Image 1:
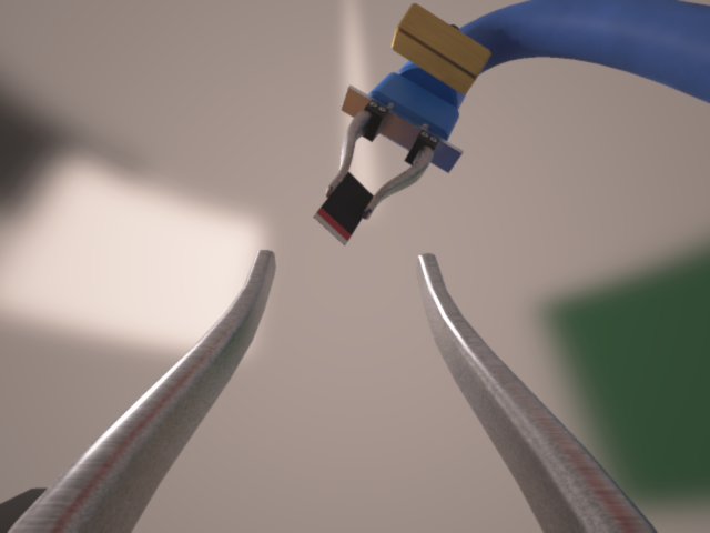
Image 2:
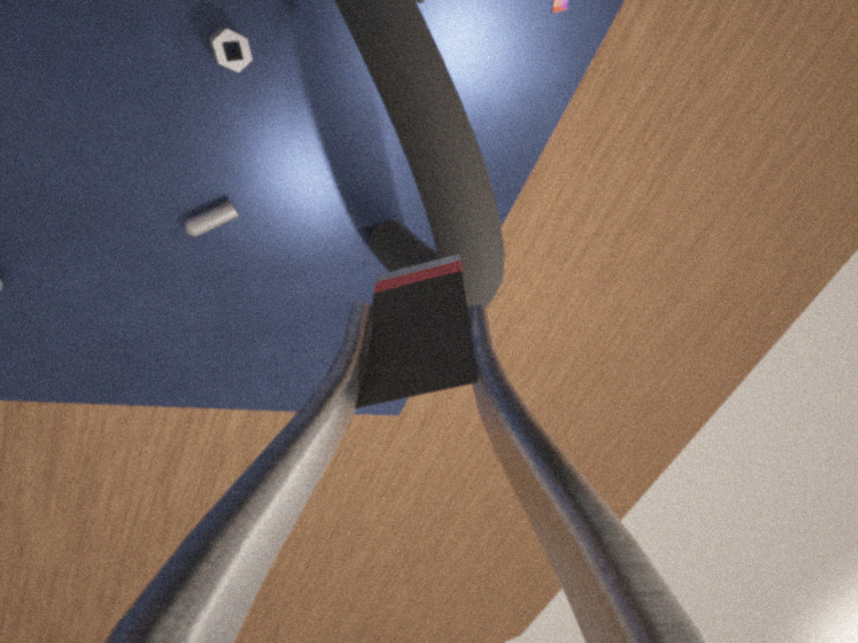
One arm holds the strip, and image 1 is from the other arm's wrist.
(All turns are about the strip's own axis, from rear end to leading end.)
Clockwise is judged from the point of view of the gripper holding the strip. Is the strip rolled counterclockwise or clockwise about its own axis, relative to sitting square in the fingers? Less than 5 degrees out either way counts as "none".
counterclockwise
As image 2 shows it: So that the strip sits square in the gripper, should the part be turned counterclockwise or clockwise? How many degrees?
clockwise, 18 degrees
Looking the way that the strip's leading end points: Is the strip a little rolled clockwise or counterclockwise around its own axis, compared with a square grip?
counterclockwise
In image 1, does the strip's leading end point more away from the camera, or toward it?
toward
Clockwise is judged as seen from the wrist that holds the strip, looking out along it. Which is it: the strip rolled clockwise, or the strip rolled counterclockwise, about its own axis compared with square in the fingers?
counterclockwise
